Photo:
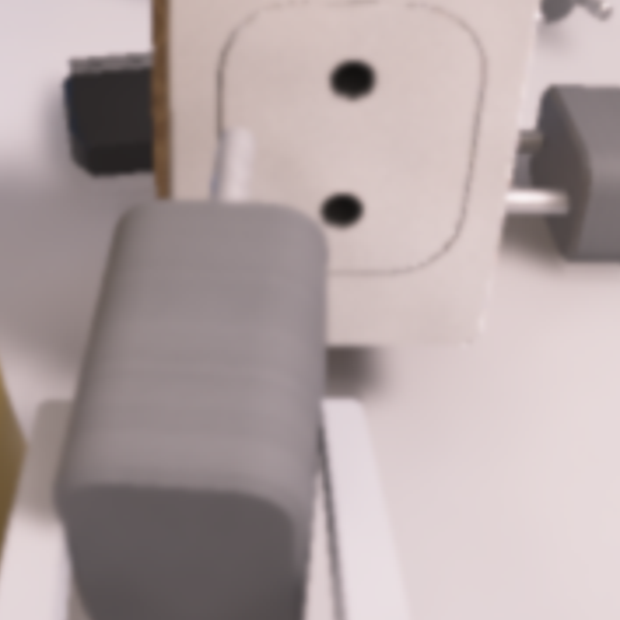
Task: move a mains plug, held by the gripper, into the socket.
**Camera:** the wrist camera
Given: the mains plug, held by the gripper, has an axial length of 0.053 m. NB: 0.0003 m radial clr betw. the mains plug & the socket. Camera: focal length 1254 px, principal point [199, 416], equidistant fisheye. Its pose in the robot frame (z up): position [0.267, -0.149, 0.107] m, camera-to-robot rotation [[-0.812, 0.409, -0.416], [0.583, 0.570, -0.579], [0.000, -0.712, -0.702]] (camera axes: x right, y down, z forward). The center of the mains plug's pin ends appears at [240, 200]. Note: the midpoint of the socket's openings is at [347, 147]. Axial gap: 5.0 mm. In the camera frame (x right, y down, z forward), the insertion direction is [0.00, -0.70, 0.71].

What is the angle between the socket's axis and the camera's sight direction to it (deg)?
33
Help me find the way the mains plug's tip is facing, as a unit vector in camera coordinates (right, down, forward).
[0.12, -0.78, 0.61]
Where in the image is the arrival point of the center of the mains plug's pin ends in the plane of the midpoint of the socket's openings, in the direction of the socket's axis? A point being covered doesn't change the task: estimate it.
[239, 177]
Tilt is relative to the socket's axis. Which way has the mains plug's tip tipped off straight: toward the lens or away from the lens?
Toward the lens, by 6°.
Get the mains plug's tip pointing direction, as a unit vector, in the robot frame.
[-0.67, -0.73, 0.13]
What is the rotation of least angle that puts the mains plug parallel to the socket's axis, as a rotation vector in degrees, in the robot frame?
[6, -4, 7]
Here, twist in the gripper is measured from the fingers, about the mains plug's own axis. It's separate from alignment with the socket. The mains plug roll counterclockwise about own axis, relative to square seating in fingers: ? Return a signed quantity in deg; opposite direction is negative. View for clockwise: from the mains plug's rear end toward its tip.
4
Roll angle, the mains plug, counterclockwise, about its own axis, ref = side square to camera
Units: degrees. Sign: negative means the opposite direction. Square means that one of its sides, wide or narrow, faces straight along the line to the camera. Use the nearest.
8
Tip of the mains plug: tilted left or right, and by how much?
Right by 8°
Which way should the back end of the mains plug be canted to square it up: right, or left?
It should be canted right.
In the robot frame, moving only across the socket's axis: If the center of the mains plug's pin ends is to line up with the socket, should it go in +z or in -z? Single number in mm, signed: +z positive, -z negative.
4.5
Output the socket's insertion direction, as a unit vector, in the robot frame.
[-0.58, -0.81, 0.00]
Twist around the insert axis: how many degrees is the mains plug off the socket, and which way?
3°, counterclockwise
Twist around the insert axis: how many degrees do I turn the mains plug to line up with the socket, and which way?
3°, clockwise
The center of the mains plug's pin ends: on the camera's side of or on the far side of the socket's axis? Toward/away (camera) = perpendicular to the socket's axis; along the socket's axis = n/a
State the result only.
Far side
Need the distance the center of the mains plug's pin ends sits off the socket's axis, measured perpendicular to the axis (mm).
13.9
